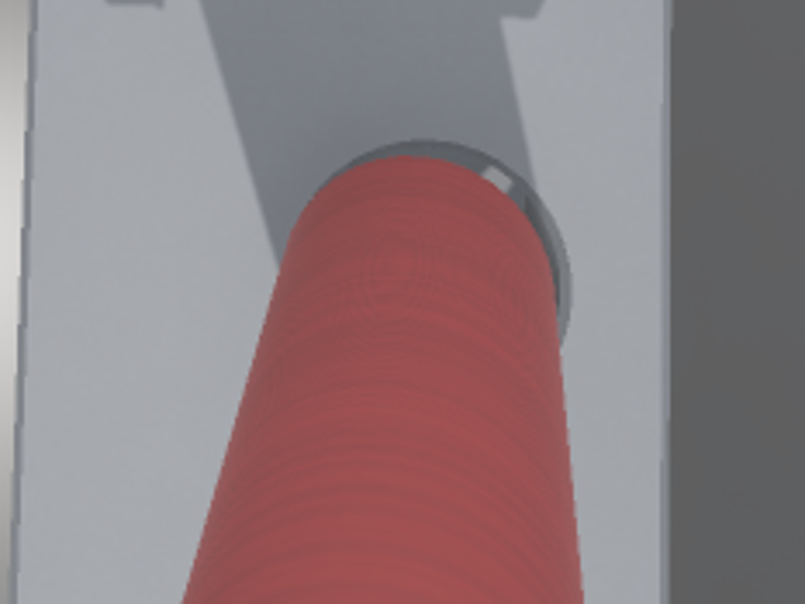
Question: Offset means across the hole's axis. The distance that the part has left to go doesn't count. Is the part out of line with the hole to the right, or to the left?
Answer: left
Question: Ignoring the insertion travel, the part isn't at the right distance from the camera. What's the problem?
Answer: It's too close to the camera.
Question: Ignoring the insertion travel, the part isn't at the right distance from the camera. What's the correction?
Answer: Move it farther from the camera.
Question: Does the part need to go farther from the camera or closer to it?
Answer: Farther from the camera, by 1 mm.
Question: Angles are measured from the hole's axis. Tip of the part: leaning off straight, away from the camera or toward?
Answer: Toward
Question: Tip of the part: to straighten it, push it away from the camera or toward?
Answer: Away
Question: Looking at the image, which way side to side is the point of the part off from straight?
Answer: Right
